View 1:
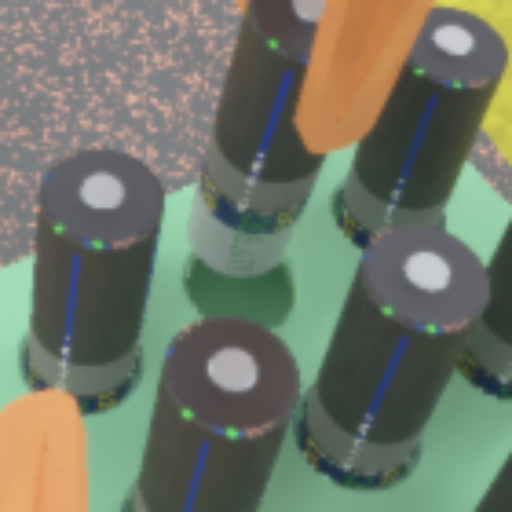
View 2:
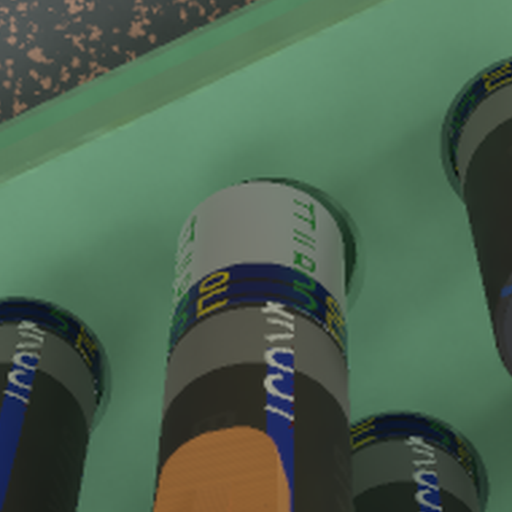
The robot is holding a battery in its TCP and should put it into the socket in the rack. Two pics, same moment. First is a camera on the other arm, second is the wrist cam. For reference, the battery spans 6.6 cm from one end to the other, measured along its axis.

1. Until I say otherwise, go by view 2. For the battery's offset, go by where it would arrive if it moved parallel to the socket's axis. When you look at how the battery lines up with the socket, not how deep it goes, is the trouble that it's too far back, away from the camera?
No
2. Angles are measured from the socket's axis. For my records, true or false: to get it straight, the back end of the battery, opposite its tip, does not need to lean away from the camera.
True
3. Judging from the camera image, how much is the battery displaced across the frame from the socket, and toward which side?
1.3 mm toward the left
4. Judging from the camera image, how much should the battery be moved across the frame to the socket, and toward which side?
1.3 mm toward the right
